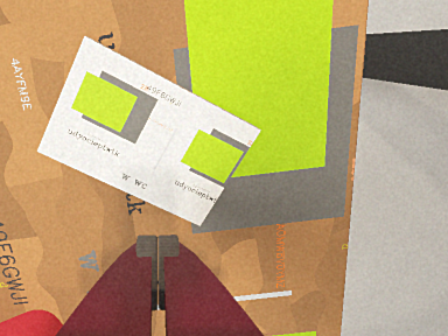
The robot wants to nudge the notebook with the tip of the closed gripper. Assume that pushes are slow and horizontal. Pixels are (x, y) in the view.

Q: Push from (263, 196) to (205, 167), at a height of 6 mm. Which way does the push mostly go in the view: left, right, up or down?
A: left

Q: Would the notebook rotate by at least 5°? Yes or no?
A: No
